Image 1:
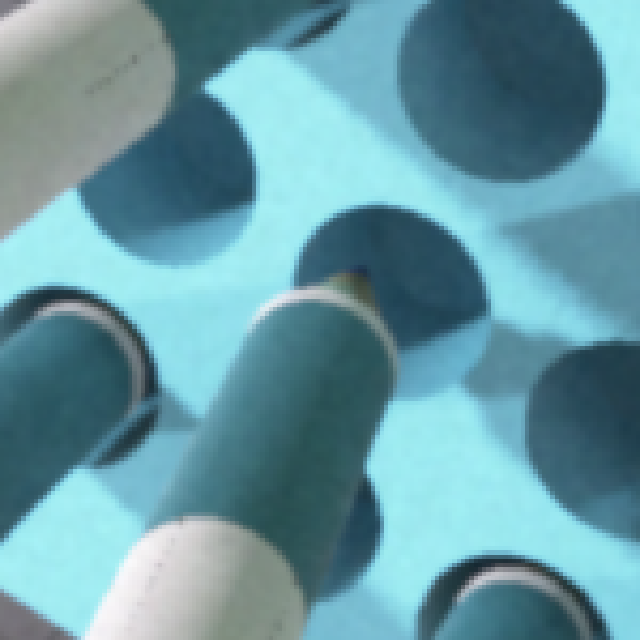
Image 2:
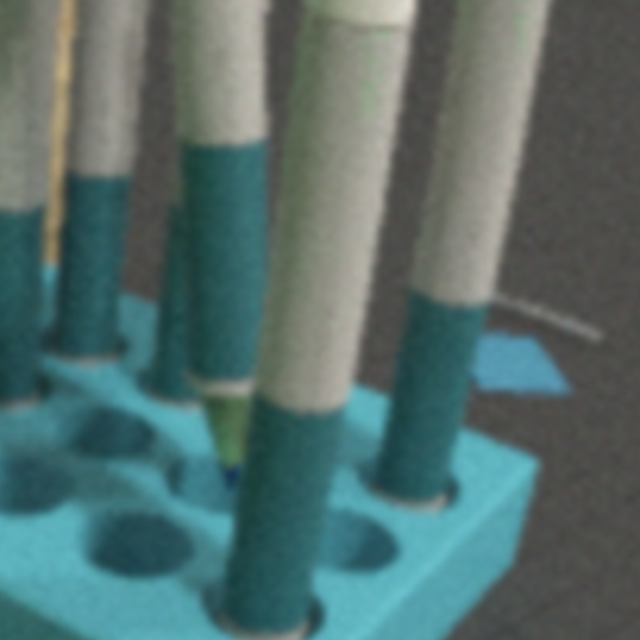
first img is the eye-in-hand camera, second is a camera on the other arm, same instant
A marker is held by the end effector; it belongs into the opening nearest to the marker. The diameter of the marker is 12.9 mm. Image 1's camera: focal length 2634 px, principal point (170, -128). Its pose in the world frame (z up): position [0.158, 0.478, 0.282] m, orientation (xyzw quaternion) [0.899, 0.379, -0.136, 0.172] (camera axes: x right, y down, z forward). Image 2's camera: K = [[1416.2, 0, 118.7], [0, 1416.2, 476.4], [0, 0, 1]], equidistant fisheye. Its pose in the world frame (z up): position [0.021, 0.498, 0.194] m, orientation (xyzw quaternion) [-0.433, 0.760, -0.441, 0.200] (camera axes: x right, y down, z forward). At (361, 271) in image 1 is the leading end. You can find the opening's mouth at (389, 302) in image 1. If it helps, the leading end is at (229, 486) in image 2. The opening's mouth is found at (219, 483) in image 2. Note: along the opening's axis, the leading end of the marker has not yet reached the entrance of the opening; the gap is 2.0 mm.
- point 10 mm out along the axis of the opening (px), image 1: (355, 344)
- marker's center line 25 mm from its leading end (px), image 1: (307, 391)
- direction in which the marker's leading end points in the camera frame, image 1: [0.24, -0.24, 0.94]
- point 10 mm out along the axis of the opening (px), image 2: (226, 432)
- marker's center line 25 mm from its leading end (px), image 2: (227, 346)
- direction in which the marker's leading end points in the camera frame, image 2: [0.05, 0.87, 0.48]
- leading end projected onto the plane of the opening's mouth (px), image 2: (228, 496)
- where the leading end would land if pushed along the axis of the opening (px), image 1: (368, 263)

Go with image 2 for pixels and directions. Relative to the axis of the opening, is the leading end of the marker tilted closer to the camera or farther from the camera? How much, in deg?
2.2 deg closer

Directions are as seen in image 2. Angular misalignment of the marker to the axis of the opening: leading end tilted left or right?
right

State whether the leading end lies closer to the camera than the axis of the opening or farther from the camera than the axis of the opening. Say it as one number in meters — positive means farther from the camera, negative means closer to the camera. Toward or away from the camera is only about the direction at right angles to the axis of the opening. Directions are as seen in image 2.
-0.0036

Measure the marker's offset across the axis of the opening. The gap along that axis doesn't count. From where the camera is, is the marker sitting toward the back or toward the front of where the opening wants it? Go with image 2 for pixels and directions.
front

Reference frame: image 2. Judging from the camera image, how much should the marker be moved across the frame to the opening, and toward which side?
1.7 mm toward the left

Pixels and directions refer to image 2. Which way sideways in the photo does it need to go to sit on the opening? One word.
left

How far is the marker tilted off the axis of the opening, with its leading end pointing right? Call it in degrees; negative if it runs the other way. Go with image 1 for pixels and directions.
-8.1

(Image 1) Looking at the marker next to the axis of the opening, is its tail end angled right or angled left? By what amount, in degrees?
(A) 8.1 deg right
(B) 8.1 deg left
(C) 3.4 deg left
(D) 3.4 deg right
A
